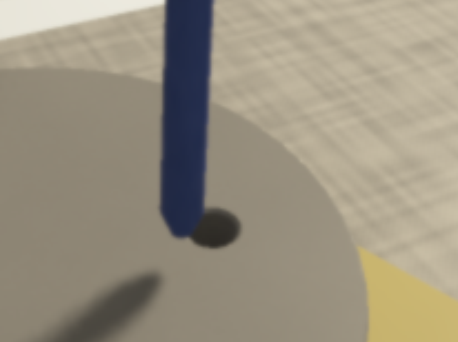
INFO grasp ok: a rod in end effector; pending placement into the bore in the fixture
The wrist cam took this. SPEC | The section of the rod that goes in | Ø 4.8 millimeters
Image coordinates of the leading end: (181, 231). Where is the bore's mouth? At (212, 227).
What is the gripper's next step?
Tilt the rod's top 2.6° toward the camera, pivoting on its leading end. Shift the rod 0.0034 m right and 0.0048 m away from the camera. Then guide it straight in.
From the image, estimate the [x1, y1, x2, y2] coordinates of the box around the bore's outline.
[186, 209, 237, 245]
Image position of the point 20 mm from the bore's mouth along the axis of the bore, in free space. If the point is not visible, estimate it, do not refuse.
(218, 77)
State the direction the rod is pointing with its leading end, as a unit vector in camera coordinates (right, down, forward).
[-0.03, 0.92, 0.38]
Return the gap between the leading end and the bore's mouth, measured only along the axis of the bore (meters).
0.0035
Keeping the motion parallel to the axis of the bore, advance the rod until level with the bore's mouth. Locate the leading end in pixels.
(180, 256)
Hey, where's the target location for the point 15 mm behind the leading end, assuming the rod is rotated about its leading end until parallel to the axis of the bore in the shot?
(183, 115)
